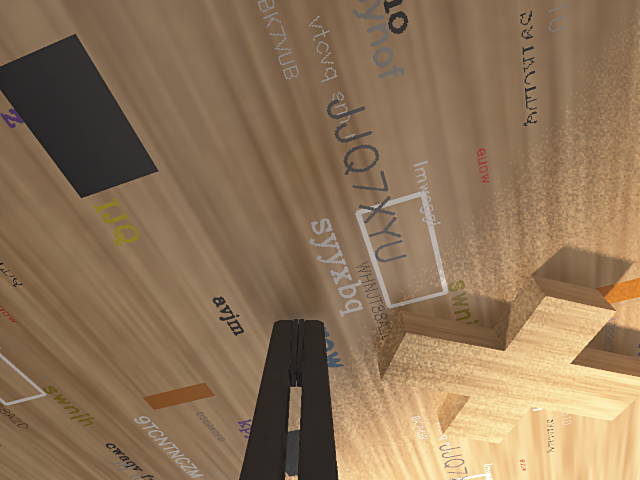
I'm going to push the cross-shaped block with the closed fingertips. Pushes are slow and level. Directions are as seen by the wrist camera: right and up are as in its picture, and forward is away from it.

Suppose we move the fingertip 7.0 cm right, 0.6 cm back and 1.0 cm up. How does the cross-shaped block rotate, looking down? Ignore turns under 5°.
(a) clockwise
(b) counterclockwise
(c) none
a

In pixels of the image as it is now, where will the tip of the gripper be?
(498, 300)

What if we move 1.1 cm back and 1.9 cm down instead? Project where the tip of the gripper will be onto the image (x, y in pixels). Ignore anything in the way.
(297, 390)

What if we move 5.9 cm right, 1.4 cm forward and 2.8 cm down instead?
(450, 390)

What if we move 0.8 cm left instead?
(277, 326)

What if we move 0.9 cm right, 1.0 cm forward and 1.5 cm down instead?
(324, 359)
